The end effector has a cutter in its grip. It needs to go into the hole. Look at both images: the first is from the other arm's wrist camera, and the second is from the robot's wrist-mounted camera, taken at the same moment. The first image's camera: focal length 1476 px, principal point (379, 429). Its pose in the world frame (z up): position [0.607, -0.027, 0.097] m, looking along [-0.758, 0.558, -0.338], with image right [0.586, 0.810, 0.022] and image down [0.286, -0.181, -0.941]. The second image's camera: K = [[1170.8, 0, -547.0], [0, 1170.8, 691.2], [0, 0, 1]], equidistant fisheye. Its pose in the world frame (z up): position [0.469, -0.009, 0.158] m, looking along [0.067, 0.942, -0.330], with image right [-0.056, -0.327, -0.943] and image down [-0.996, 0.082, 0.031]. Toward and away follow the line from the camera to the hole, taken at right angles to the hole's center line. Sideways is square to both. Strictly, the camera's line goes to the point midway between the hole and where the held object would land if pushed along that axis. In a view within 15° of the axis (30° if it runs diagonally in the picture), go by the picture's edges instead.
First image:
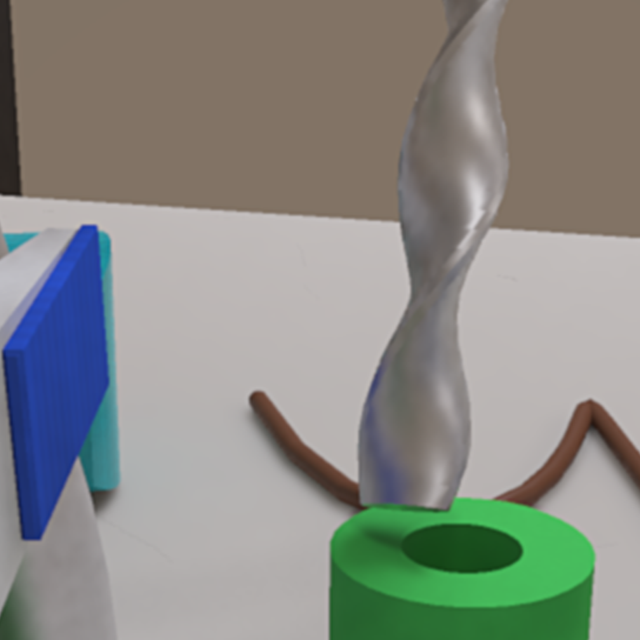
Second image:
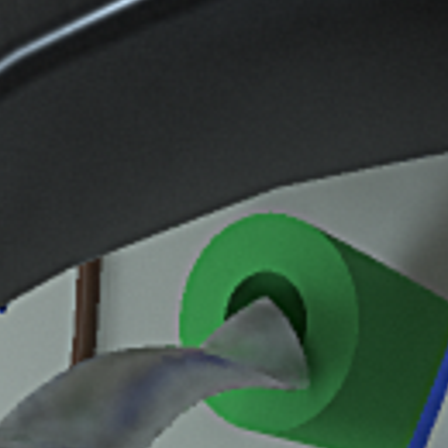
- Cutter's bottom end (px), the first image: (404, 507)
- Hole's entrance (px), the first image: (462, 547)
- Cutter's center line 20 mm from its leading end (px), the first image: (434, 299)
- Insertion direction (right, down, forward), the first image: [-0.02, 0.94, 0.34]
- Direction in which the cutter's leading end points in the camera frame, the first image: [-0.14, 0.98, -0.15]
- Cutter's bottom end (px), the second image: (284, 343)
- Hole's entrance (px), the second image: (264, 321)
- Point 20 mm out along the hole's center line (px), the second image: (162, 285)
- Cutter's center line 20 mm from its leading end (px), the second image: (148, 395)
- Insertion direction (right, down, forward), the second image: [0.94, -0.03, 0.33]
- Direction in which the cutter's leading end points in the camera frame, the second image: [0.93, -0.37, -0.05]
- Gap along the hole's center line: 3.3 mm
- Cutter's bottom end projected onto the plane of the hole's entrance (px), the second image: (298, 348)
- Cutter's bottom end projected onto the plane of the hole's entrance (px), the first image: (403, 540)
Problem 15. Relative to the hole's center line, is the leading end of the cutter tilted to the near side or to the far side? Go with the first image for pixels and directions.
Near side
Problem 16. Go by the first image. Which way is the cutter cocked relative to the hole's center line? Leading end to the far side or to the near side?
Near side
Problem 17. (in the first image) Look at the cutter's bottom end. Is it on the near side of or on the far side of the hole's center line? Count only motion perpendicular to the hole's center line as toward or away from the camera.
Far side
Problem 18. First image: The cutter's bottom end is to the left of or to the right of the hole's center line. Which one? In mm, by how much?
5.4 mm left
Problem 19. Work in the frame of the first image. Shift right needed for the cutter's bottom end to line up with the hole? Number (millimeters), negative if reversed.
5.4
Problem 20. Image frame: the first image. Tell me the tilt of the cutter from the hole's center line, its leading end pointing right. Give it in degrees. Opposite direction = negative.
-6
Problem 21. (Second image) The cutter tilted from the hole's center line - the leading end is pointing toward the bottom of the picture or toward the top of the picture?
Up
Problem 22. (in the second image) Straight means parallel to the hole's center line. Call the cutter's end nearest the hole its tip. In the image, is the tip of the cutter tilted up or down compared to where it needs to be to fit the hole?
up
